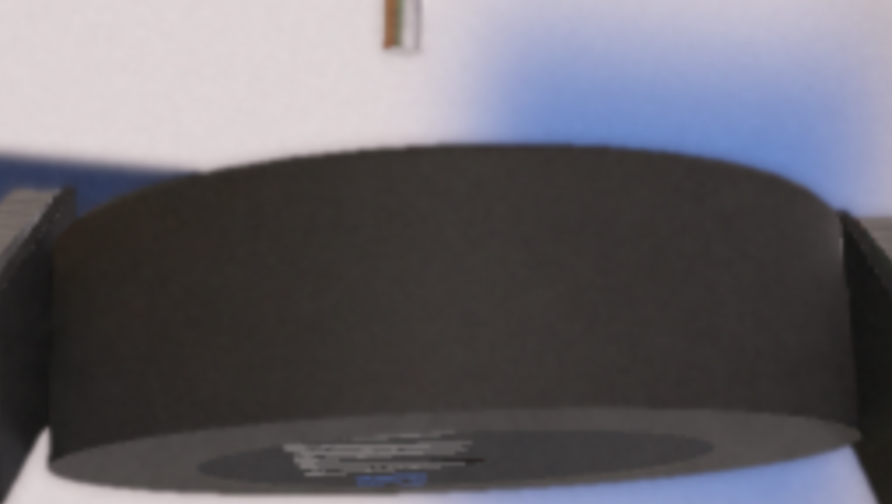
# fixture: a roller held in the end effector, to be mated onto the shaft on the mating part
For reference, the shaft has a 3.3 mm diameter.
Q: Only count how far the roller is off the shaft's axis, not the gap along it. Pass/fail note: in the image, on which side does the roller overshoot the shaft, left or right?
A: Right
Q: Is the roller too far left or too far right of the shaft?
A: right
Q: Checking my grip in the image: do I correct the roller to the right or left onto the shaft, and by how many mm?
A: Left, 4 mm
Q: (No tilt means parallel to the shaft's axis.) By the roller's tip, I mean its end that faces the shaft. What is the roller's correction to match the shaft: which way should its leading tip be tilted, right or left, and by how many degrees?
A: Right, 4 degrees
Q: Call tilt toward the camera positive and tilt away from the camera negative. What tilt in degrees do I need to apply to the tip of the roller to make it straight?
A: +6°
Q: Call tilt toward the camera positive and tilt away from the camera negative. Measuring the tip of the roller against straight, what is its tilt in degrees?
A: -6°
